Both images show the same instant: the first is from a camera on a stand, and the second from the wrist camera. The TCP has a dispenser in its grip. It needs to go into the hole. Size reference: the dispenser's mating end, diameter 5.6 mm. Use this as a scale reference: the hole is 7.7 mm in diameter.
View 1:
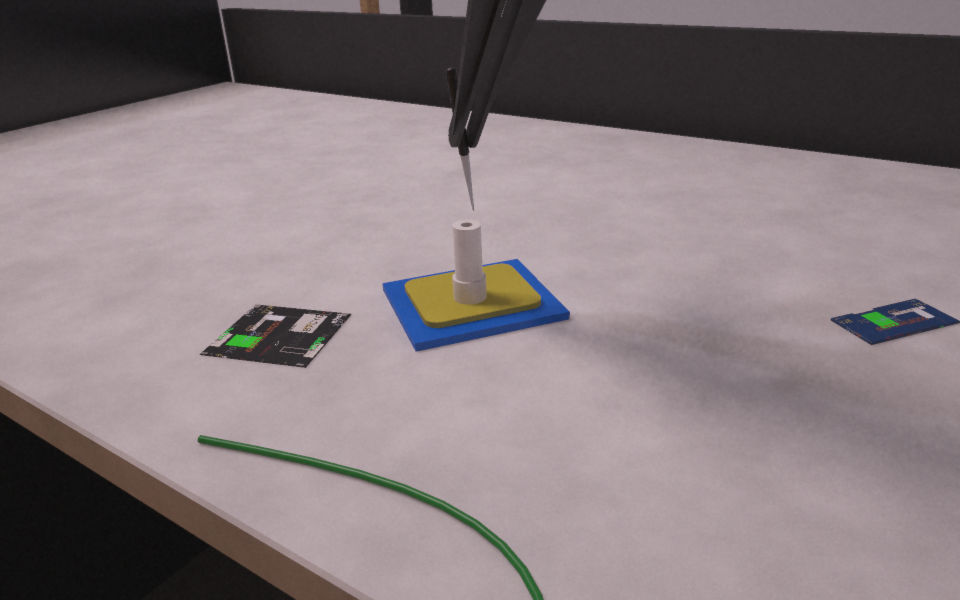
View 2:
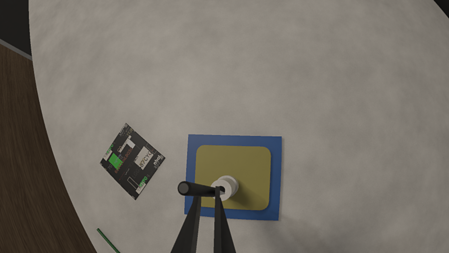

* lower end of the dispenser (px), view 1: (473, 210)
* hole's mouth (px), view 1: (466, 224)
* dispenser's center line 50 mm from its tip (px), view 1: (460, 130)
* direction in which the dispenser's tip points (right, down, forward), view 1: [0.15, 0.92, 0.36]
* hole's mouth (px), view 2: (220, 190)
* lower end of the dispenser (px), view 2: (224, 193)
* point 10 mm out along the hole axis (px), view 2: (218, 191)
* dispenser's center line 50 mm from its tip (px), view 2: (207, 191)
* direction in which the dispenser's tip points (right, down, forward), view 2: [0.22, 0.31, 0.93]
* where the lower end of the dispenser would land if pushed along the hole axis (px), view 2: (226, 192)
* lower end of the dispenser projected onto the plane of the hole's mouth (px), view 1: (474, 224)

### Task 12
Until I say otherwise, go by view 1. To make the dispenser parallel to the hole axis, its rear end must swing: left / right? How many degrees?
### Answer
right, 6°

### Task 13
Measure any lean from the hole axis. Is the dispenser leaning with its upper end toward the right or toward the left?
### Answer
Its upper end is leaning toward the left.

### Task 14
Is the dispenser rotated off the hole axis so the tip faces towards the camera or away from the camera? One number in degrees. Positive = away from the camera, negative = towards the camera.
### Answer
-6

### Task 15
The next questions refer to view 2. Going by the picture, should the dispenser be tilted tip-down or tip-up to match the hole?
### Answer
tip-up

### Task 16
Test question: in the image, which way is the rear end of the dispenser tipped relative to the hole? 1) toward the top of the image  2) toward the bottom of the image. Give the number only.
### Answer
1

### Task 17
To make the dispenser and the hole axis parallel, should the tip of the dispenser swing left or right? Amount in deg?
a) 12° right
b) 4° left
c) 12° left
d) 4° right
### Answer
b

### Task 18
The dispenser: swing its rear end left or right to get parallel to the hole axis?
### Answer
right
